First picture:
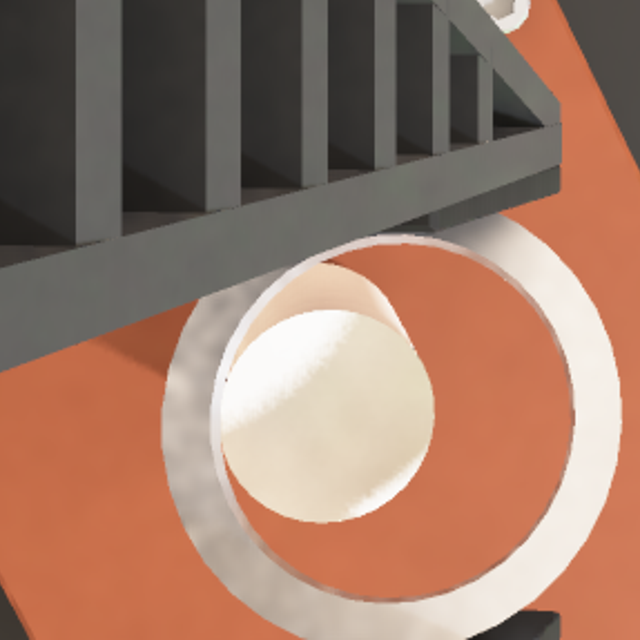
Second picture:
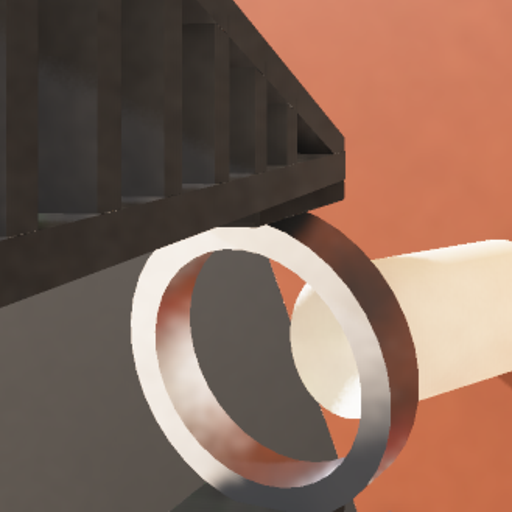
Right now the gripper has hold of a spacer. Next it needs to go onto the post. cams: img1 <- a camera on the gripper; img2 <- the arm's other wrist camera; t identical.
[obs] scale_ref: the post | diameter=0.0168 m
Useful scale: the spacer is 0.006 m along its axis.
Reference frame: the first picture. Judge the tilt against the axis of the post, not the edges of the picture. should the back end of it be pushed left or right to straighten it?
right
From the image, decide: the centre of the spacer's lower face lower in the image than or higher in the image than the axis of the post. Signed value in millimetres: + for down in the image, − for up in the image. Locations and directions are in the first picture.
-0.6
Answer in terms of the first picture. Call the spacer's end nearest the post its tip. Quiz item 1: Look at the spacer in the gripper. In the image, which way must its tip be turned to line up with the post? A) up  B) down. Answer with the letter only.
A
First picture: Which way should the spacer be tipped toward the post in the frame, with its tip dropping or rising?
rising
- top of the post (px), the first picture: (327, 416)
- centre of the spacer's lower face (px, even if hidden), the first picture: (396, 416)
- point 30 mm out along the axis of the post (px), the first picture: (348, 509)
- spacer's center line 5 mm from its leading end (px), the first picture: (395, 415)
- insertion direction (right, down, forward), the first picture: [-0.22, 0.00, 0.98]
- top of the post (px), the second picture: (347, 341)
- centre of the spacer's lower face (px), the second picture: (286, 348)
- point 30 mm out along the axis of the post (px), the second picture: (139, 392)
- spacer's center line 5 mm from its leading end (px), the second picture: (259, 366)
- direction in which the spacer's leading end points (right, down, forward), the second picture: [0.49, -0.22, 0.84]
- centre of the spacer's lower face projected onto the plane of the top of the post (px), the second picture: (312, 342)
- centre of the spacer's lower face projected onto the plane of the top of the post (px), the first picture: (392, 406)
